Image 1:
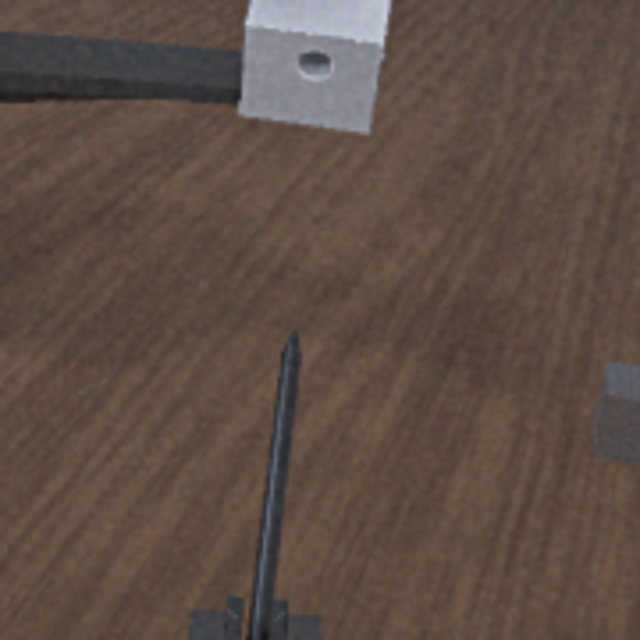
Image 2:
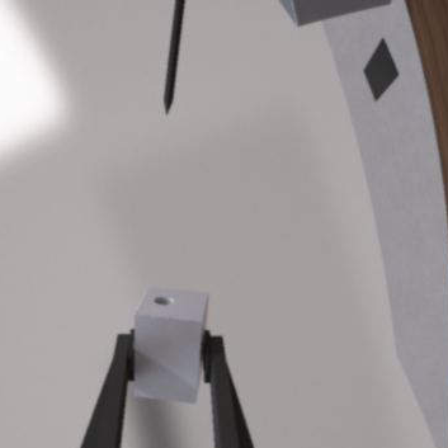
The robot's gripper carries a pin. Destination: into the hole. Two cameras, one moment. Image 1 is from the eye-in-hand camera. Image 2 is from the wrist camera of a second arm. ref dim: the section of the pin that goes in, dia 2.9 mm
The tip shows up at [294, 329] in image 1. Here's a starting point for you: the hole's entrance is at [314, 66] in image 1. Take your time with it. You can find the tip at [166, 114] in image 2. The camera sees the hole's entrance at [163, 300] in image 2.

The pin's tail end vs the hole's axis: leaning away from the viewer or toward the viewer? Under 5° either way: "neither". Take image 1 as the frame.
neither
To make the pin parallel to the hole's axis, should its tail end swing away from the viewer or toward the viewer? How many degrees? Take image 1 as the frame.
toward, 3°
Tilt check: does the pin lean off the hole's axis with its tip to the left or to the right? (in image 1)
left
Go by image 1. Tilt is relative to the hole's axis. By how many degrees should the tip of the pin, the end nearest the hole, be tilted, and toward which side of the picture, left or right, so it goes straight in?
2° to the right
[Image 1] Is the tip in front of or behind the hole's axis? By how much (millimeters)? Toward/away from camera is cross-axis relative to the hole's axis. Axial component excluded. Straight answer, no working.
in front, 2 mm
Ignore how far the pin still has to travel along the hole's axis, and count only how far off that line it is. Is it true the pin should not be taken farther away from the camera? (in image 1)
No
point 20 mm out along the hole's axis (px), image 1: [298, 147]
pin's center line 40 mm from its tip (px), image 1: [262, 600]
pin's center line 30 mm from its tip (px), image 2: [178, 16]
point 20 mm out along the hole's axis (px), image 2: [166, 240]
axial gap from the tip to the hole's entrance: 58 mm
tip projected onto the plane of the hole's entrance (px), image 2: [159, 294]
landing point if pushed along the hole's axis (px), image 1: [342, 59]
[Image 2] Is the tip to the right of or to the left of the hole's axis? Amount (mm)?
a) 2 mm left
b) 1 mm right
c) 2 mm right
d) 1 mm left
a
